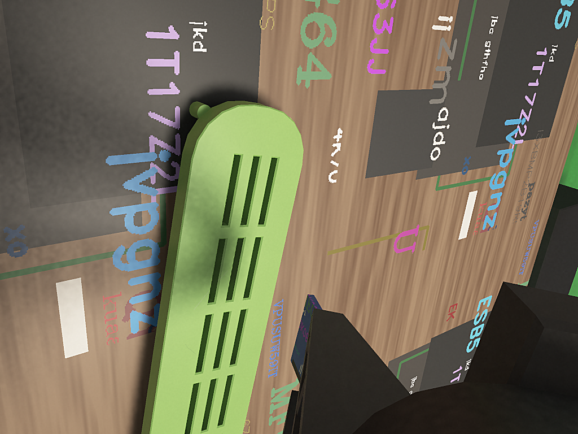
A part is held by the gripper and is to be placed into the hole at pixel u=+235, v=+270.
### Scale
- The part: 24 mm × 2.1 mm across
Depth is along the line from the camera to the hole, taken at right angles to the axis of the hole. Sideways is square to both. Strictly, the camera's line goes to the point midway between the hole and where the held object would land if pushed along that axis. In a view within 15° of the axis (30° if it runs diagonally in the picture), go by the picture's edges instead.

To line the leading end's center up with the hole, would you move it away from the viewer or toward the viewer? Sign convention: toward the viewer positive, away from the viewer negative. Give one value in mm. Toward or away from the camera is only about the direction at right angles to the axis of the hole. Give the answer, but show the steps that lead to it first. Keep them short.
Leading end at (301, 328), hole at (235, 270)
Gap along the axis ≈ 33.9 mm
Pushed straight in, it lands at (246, 279)
Its miss has a component of 14.2 px away from the viewer
Scale that way ≈ 2.07 px/mm
Offset = 14.2 / 2.07 = 6.9 mm
So: 6.9
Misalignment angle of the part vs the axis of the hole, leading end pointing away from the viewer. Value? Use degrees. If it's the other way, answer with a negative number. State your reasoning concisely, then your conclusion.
Leading end at (301, 328)
10 mm back along its center line: (310, 346)
If it were straight, that would be at (321, 345)
The difference has a component of 5.7 px toward the viewer
At about 2.04 px/mm, that's 5.7 / 2.04 = 2.8 mm
Its tail end leans asin(2.8 / 10) = 16° that way, so its leading end points away from the viewer
So: 16
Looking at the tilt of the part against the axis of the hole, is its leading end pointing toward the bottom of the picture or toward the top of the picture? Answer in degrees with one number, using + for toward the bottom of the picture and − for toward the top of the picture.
-14
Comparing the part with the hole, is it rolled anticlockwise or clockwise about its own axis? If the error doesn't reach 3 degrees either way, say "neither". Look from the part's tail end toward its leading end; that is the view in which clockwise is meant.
neither
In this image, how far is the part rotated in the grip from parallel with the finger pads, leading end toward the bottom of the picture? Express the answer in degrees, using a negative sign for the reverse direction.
0
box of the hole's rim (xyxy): [226, 238, 244, 301]
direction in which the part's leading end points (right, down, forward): [-0.24, -0.36, 0.90]
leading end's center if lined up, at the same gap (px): (290, 318)
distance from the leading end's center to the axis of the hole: 6.9 mm
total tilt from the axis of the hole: 22 degrees
